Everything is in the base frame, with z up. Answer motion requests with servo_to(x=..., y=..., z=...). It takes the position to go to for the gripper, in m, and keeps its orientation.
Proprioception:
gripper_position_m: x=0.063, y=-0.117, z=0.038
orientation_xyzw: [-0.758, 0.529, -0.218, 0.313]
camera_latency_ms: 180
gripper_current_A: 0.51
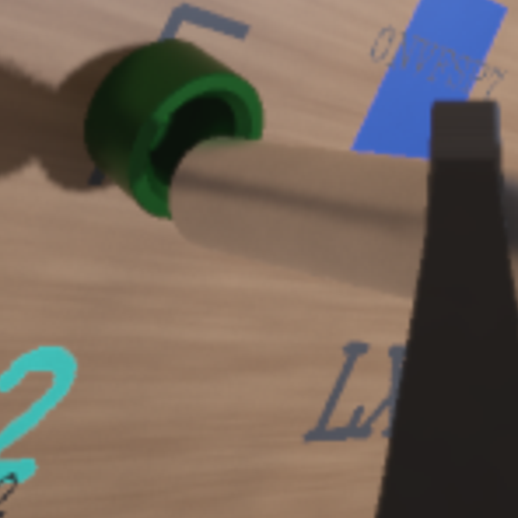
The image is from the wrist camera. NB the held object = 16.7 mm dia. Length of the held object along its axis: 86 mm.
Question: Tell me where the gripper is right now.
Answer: x=0.063, y=-0.117, z=0.038
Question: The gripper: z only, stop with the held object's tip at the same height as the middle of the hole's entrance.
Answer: servo_to(x=0.063, y=-0.117, z=0.022)
